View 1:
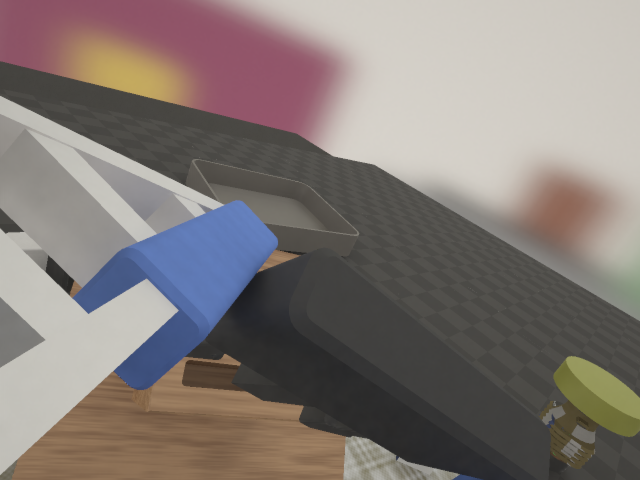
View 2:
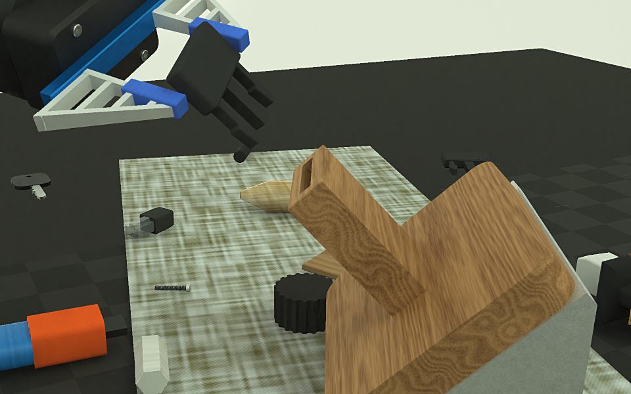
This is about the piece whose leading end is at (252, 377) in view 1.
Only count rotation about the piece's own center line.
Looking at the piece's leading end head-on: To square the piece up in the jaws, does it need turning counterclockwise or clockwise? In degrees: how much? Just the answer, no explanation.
16 deg counterclockwise

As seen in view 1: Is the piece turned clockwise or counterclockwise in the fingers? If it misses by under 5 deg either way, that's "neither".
counterclockwise

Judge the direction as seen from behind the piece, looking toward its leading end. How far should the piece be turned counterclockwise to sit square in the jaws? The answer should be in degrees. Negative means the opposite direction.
-16

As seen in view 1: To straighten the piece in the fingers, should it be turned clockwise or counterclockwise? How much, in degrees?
16 deg clockwise
